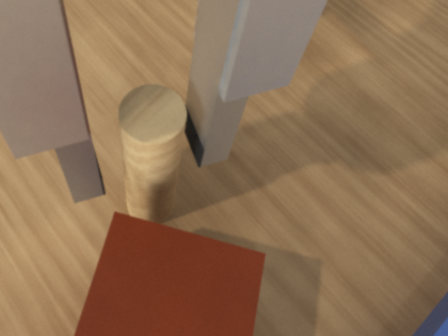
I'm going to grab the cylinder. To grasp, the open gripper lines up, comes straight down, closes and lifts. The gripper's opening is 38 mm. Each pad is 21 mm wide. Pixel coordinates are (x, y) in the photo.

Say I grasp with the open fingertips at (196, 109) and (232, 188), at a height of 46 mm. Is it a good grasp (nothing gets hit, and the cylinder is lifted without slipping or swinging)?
No.
